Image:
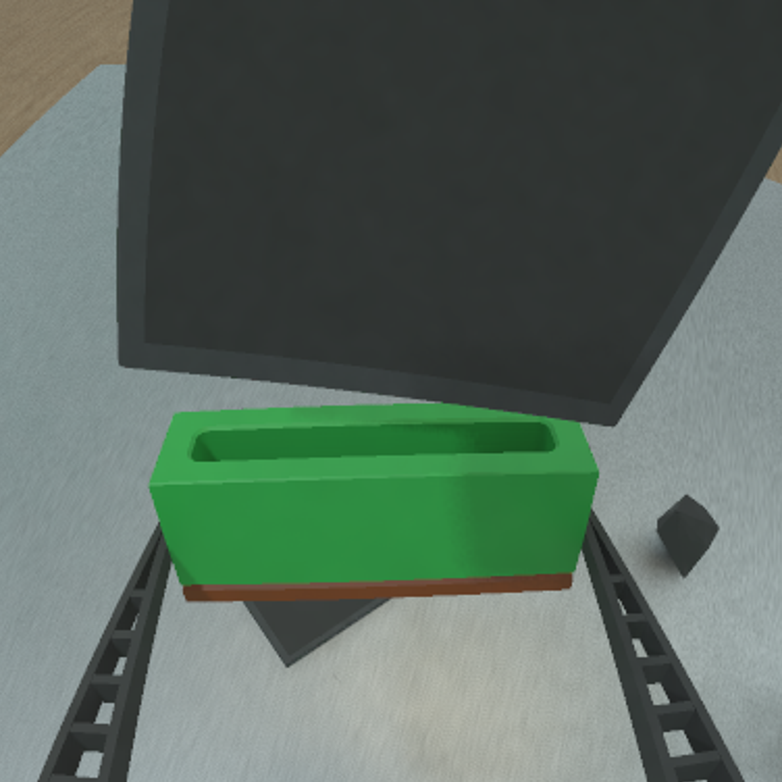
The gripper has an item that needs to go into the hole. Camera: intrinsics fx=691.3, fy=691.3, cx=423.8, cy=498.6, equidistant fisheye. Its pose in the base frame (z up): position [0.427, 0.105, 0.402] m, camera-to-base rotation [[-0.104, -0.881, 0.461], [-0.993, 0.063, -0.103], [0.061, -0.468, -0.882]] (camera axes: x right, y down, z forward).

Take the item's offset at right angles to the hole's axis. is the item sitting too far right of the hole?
yes

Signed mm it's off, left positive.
-1.9 mm

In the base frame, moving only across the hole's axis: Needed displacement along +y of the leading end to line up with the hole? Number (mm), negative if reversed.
0.4

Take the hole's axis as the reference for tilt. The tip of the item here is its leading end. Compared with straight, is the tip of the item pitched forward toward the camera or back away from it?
The tip is pitched back away from the camera.

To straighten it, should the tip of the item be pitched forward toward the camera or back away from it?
The tip should be pitched forward toward the camera.

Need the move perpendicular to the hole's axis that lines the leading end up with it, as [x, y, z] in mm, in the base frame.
[29.4, 0.4, -10.9]

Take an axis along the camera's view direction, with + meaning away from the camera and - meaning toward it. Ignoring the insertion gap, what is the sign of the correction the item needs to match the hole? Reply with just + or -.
+

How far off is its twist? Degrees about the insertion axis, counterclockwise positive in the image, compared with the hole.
+3.9

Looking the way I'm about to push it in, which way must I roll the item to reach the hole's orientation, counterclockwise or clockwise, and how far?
Clockwise, 3.9°.

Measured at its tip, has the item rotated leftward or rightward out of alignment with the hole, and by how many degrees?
Leftward, 13.9°

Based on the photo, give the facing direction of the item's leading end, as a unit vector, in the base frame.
[-0.19, 0.23, -0.95]

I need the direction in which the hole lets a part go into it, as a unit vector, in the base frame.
[-0.35, 0.00, -0.94]
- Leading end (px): (383, 381)
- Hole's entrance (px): (372, 437)
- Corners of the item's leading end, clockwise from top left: (132, 340), (599, 400), (609, 427), (123, 367)
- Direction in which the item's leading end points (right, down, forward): [-0.27, 0.63, 0.73]
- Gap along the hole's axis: 32.8 mm
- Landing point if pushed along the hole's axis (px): (386, 550)
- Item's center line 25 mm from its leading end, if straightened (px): (381, 203)
